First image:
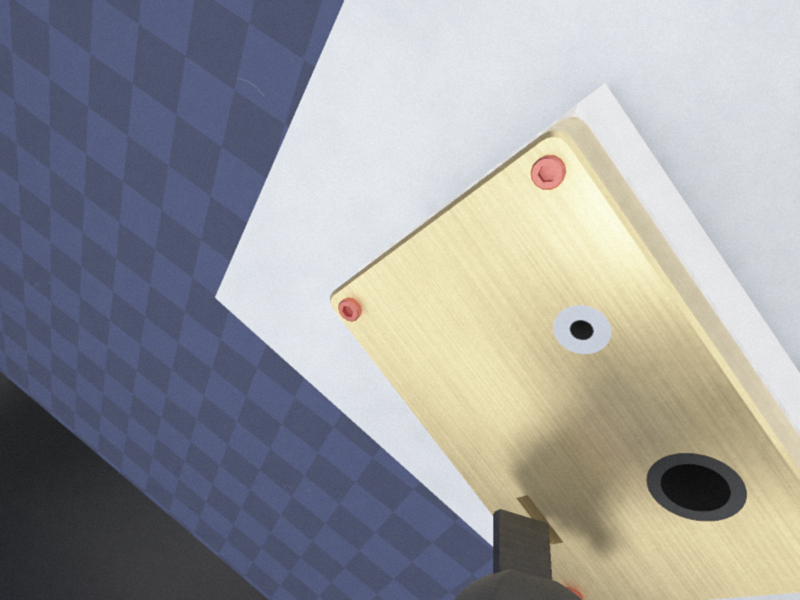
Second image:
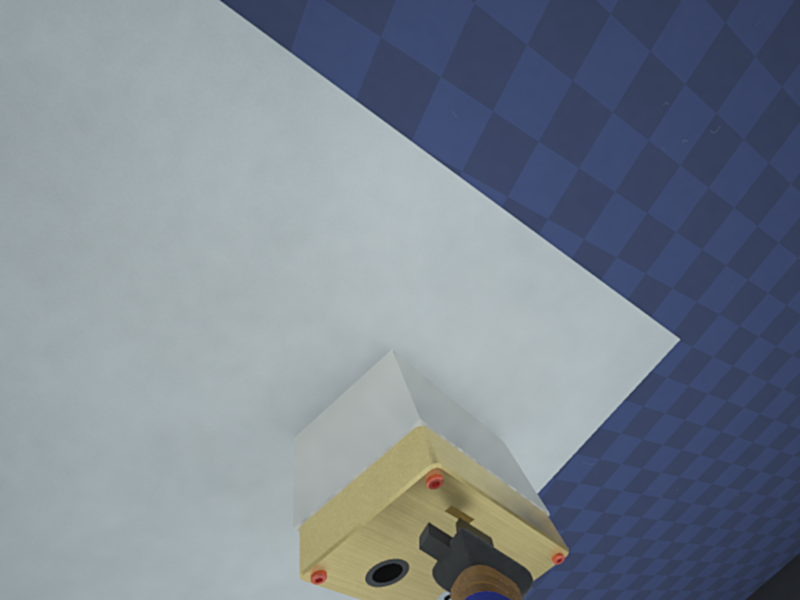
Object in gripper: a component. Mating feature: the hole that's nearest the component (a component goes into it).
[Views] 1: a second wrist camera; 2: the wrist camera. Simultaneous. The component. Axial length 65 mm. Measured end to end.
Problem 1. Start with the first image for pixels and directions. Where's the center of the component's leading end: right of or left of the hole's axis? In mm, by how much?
3.9 mm left

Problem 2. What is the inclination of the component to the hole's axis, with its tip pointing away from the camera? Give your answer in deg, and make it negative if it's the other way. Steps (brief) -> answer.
If it were straight, the component would be seen about 50° from end-on
It's seen about 73° from end-on
Its back end leans 73 - 50 = 23° away from the camera, so its tip points toward the camera
Answer: -23

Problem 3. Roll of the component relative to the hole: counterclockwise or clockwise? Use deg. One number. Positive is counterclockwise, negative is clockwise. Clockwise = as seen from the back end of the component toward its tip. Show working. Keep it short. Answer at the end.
Across its tip, its midline runs from (497, 509) to (544, 524)
Matched to the hole, that would run from (502, 508) to (538, 525)
So it's rolled about 15° counterclockwise
Answer: 15

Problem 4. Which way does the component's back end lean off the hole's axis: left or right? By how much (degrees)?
19° right

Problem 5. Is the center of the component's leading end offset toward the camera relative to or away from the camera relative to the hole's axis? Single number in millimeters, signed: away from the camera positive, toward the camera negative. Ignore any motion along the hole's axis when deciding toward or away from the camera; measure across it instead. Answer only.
-3.1

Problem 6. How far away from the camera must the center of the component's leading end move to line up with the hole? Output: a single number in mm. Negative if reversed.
3.1
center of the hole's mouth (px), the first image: (539, 520)
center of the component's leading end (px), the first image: (521, 517)
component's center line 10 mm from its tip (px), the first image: (522, 566)
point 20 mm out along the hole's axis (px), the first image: (517, 598)
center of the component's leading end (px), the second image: (473, 529)
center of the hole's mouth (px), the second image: (459, 515)
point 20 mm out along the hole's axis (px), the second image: (485, 577)
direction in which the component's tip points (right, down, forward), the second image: [0.07, -0.06, 1.00]
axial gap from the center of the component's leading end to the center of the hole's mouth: 3.9 mm
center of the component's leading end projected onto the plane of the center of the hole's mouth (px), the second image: (469, 519)
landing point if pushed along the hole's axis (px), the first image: (525, 504)
